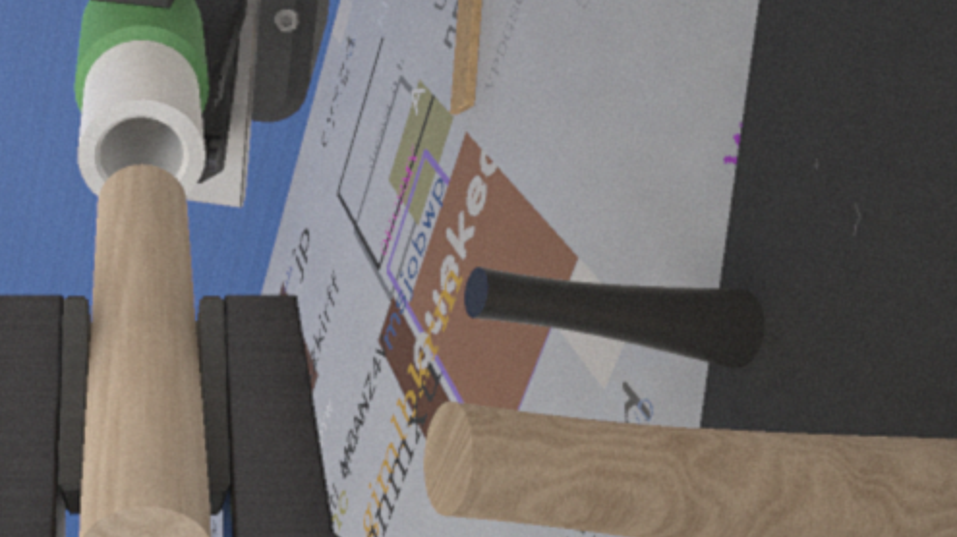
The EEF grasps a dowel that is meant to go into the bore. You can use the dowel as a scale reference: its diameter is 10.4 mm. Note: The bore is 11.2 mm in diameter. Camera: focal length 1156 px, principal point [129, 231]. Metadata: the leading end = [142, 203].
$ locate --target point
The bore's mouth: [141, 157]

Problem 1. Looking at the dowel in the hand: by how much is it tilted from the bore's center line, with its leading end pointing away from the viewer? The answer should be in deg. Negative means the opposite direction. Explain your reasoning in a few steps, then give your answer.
Leading end at [142, 203]
50 mm back along its center line: [145, 521]
If it were straight, that would be at [142, 526]
The difference has a component of 4.9 px toward the viewer
At about 8.9 px/mm, that's 4.9 / 8.9 = 0.6 mm
Its rear end leans asin(0.6 / 50) = 1° that way, so its leading end points away from the viewer
Final answer: +1

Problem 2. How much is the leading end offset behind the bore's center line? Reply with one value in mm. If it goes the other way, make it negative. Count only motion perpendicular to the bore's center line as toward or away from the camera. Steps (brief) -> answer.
Leading end at [142, 203], bore at [141, 157]
Gap along the axis ≈ 19.0 mm
Pushed straight in, it lands at [142, 128]
Its miss has a component of 28.5 px toward the viewer
Scale that way ≈ 6.75 px/mm
Offset = 28.5 / 6.75 = 4.2 mm
Final answer: -4.2

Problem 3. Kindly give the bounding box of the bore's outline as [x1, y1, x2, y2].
[99, 119, 183, 193]

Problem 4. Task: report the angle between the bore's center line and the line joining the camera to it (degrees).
29

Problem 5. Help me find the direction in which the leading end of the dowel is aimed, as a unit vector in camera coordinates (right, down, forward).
[0.00, -0.53, 0.85]
